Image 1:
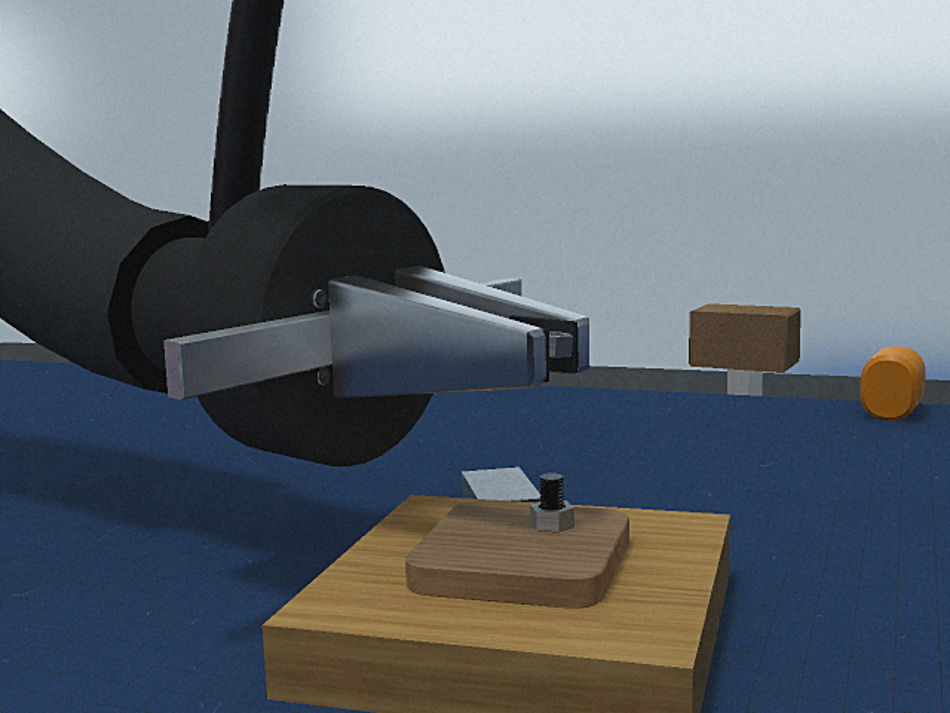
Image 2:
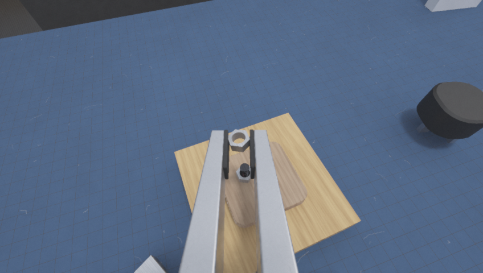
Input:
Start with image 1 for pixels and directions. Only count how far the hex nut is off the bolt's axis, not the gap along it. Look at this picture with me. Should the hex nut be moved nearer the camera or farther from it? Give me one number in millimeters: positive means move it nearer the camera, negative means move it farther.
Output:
+3.0 mm
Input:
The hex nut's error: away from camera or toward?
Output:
Away from the camera.
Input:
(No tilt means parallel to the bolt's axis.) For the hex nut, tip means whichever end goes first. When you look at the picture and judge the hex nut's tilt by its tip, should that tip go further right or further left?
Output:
The tip should go further right.
